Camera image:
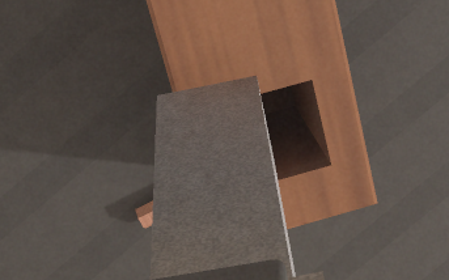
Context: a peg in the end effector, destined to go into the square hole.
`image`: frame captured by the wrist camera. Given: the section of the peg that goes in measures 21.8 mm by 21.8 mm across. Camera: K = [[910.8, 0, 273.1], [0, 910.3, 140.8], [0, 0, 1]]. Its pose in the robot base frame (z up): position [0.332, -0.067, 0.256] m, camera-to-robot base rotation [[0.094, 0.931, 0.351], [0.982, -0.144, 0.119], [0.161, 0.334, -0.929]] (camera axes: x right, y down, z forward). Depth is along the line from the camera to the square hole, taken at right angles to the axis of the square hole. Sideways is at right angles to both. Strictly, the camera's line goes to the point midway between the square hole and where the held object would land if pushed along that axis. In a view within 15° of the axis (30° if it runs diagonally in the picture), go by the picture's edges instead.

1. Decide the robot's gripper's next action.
Swing the peg's tail end 7.0 degrees right and 8.0 degrees towards the camera, pivoting on its tip. Move the peg 12.0 mm right and 11.9 mm away from the camera. Then guide it straight in.

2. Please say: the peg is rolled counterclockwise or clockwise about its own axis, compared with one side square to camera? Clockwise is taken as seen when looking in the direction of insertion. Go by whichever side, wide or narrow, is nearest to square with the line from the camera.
Counterclockwise

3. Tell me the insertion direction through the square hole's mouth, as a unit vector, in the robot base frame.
[0.00, 0.00, -1.00]

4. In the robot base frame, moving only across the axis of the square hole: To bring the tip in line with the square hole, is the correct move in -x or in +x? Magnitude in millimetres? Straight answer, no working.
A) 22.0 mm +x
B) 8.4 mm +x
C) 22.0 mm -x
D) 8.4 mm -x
B

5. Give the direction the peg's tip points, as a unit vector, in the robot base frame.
[-0.17, 0.08, -0.98]

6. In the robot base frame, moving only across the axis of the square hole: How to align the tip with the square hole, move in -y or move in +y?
+y
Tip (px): [217, 128]
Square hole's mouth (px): [276, 135]
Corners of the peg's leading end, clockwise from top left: [156, 95], [256, 75], [274, 160], [179, 179]
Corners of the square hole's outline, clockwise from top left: [219, 105], [312, 79], [331, 165], [242, 190]
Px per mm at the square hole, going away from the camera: 3.9
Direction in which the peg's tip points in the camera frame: [-0.09, -0.49, 0.86]
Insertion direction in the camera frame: [-0.16, -0.33, 0.93]
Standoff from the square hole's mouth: 12.7 mm
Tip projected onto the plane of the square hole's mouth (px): [211, 111]
